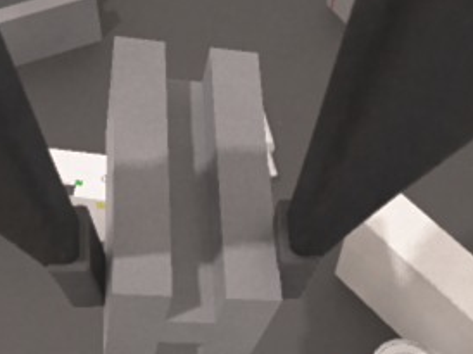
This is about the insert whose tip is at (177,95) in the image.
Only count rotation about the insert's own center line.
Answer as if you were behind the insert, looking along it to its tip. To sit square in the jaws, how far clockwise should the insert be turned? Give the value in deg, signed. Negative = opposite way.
-10
